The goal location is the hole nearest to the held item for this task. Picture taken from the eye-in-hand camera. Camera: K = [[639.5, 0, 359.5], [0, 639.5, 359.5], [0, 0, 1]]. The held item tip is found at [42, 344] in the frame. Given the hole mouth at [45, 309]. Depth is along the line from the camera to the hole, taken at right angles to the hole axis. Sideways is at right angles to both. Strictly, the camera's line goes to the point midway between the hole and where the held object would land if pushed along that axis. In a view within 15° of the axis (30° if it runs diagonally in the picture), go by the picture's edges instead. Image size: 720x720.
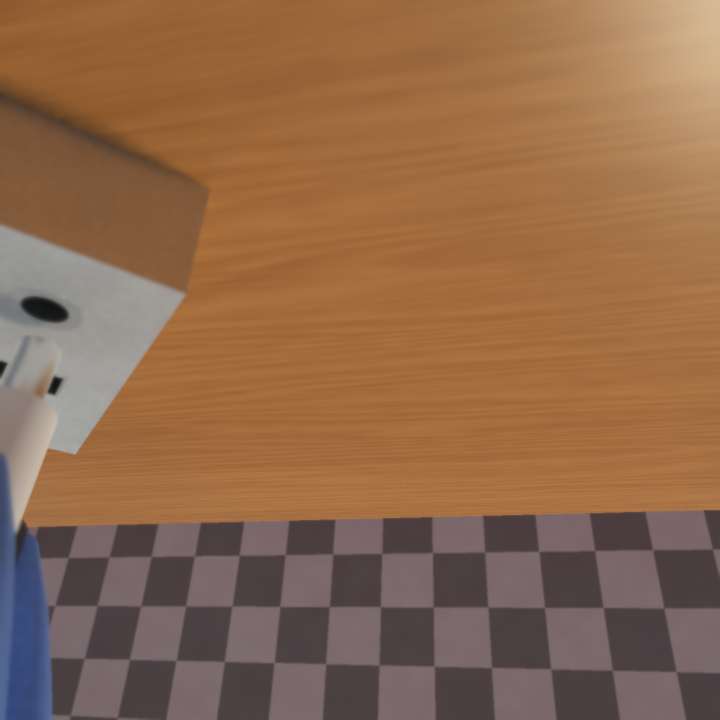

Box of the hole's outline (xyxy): [20, 295, 69, 322]
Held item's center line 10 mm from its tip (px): [16, 404]
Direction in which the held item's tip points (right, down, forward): [0.00, -0.76, 0.65]
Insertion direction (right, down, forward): [0.04, -0.85, 0.52]
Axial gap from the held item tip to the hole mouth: 0.3 cm
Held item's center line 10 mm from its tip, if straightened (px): [18, 410]
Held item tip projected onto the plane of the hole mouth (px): [48, 325]

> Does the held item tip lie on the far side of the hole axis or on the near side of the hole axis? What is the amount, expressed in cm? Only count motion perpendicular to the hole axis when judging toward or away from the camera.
0.4 cm to the far side

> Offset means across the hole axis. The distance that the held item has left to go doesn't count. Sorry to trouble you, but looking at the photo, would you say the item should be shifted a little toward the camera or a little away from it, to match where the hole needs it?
toward

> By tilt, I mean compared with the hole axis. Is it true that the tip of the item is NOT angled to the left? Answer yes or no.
yes

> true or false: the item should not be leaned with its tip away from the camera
true
